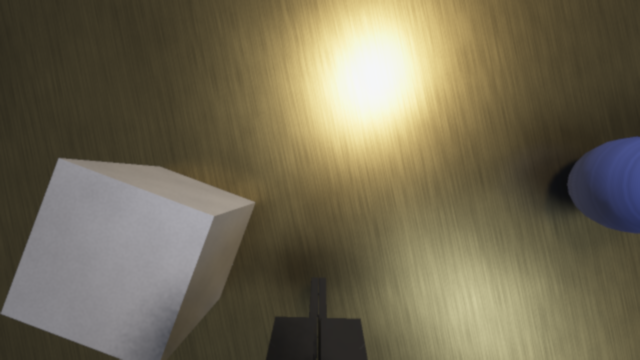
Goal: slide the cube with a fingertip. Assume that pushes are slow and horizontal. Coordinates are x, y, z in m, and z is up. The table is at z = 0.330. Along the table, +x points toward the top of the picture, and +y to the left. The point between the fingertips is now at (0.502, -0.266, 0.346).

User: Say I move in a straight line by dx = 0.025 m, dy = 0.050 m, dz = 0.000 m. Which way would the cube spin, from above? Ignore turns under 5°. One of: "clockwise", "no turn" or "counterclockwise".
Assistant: counterclockwise

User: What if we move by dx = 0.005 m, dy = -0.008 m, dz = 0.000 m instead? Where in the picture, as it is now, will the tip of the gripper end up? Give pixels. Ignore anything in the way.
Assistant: (336, 286)
